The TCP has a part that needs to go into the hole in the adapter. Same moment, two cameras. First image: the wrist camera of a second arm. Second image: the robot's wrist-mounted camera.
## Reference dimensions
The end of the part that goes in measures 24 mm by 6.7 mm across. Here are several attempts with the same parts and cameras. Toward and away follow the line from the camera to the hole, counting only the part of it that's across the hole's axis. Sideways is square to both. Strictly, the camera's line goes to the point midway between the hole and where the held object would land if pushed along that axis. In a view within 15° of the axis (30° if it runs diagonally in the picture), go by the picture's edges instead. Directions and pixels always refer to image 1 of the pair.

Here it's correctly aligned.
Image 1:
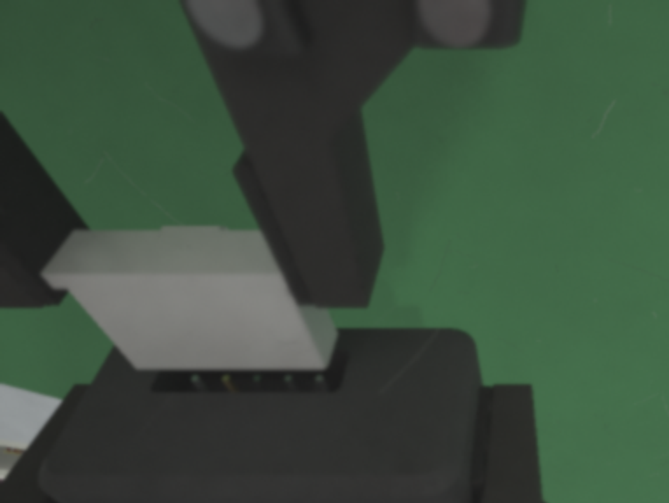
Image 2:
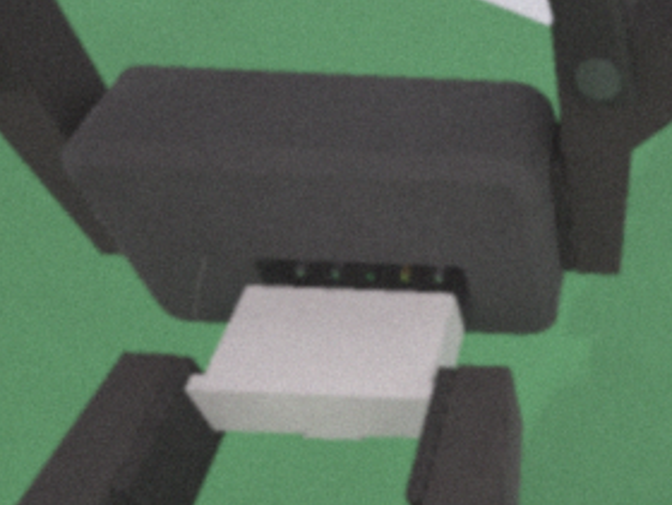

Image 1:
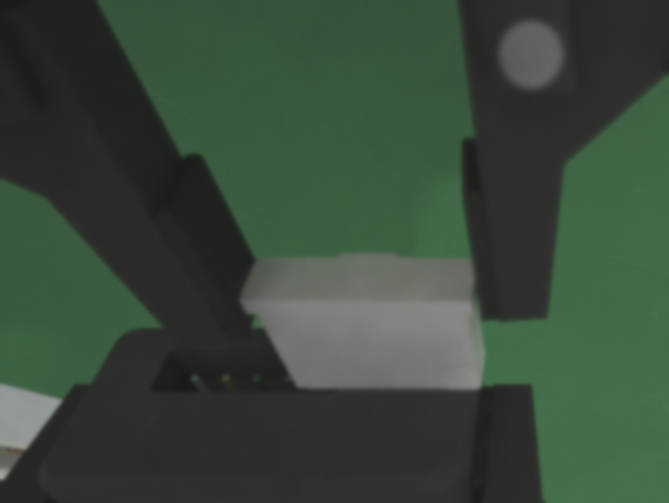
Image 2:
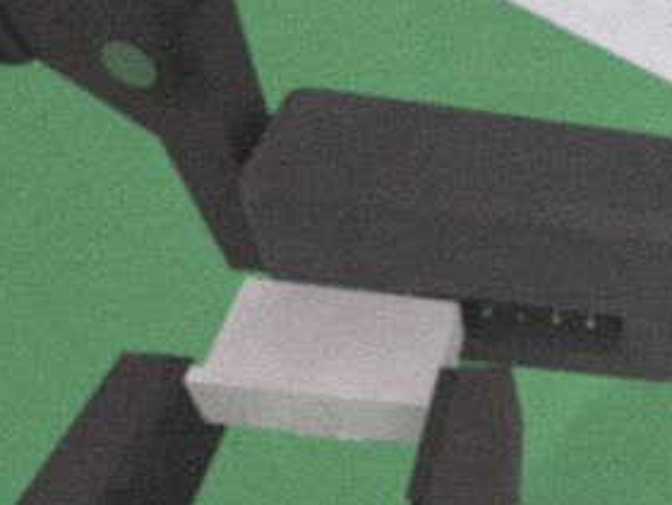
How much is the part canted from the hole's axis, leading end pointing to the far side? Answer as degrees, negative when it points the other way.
0
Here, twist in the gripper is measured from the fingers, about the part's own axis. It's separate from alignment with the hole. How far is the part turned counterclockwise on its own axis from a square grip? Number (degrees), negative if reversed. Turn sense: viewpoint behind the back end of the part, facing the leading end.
-7

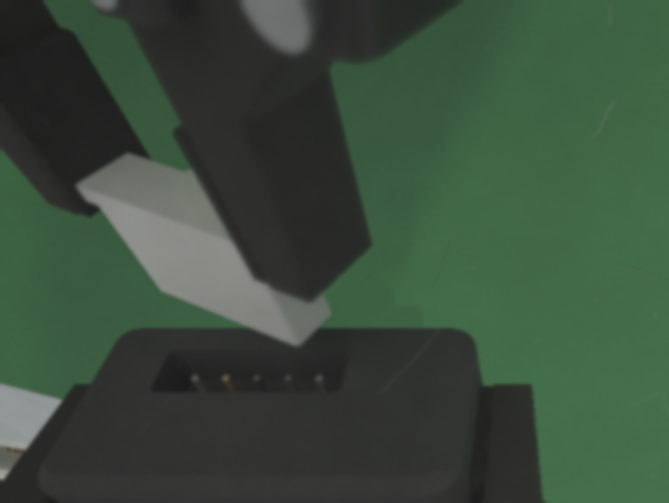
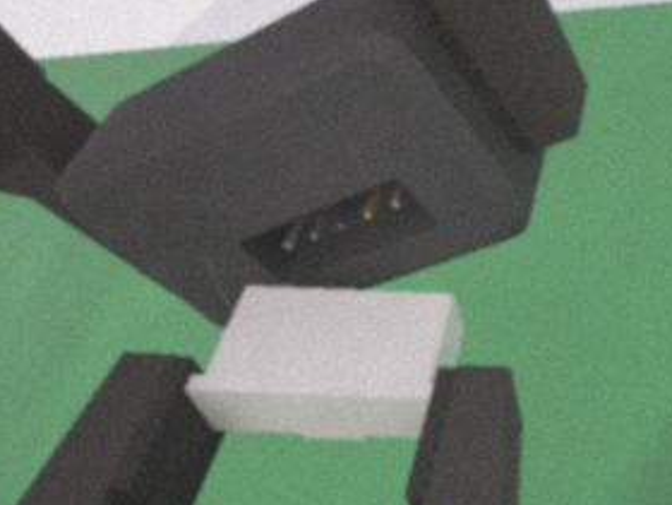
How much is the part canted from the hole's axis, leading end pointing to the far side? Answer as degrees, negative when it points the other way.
-1
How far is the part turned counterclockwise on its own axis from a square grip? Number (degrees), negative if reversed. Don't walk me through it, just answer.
0

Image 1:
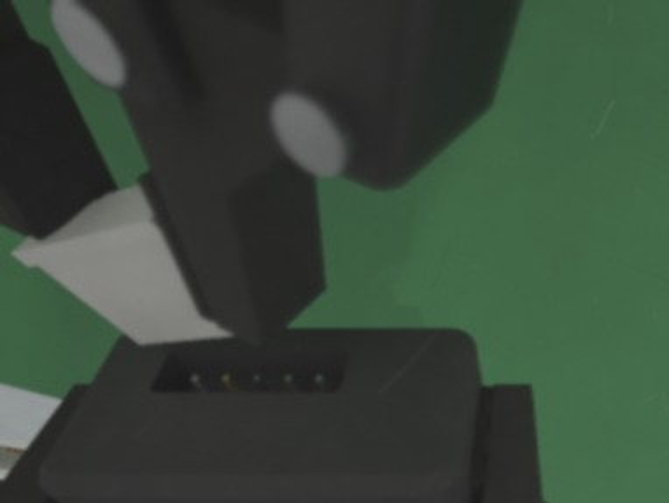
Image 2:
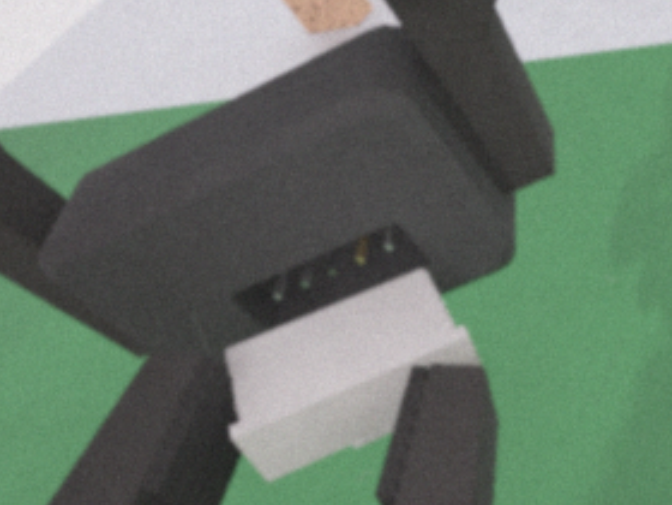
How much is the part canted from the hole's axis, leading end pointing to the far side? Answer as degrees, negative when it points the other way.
-15
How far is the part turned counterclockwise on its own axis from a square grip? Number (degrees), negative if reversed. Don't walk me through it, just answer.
11
